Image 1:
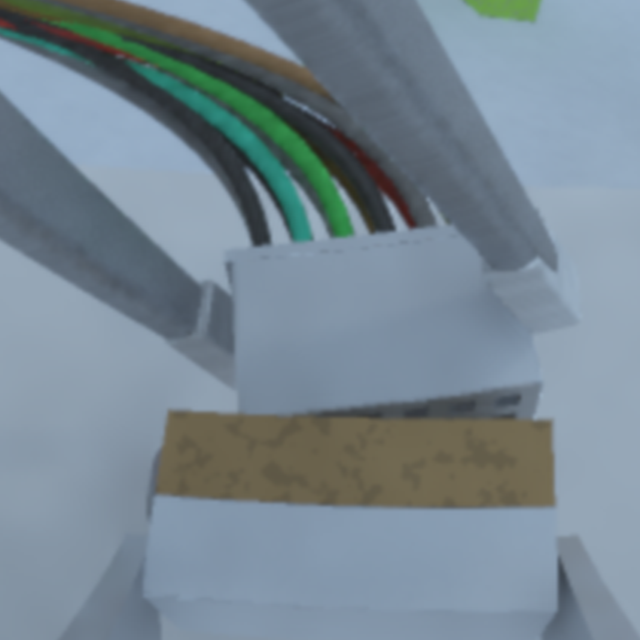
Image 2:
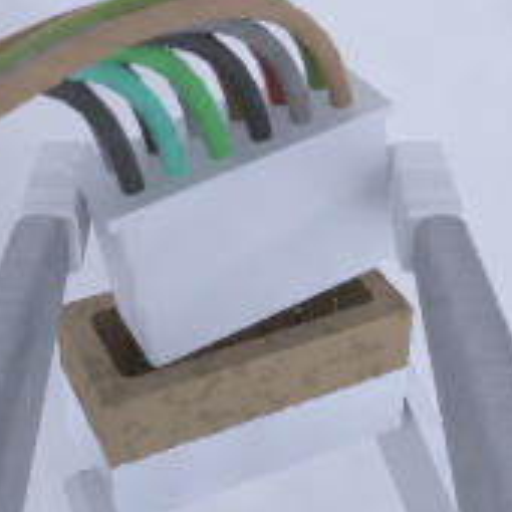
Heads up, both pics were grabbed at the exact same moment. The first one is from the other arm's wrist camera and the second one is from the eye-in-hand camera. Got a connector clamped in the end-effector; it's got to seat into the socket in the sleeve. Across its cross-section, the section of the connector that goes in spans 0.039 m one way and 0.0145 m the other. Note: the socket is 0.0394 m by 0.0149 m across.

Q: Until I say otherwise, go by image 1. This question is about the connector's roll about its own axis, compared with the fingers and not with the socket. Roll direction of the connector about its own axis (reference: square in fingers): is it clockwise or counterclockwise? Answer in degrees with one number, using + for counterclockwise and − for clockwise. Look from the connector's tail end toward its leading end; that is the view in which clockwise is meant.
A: 26
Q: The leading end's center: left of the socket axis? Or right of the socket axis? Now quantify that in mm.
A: Right, 3.9 mm
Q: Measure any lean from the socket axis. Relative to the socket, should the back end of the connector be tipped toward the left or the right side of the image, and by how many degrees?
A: Toward the right side, 9 degrees
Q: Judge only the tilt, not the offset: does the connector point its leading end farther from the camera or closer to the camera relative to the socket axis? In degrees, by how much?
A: Closer, 2°
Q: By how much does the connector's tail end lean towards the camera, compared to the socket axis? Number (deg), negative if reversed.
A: -2
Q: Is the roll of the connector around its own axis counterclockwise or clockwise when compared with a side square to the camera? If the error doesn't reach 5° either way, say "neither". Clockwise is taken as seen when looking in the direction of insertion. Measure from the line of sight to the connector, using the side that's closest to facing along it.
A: neither
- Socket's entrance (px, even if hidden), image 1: (361, 449)
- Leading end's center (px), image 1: (392, 425)
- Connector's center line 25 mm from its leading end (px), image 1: (370, 268)
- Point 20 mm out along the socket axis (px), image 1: (369, 316)
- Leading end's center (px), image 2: (259, 283)
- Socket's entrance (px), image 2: (233, 307)
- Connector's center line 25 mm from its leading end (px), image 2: (231, 139)
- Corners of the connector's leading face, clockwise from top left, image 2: (116, 310), (350, 207), (402, 256), (155, 370)
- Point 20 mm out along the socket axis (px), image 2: (233, 192)
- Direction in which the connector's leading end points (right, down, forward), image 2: [0.16, 0.80, 0.58]
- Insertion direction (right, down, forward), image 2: [0.00, 0.84, 0.55]
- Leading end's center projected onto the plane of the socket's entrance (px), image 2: (259, 301)
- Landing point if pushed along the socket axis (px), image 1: (391, 449)
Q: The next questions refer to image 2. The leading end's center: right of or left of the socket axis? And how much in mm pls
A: Right, 3.7 mm
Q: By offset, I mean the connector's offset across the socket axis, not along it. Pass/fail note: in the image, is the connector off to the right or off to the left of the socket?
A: Off to the right
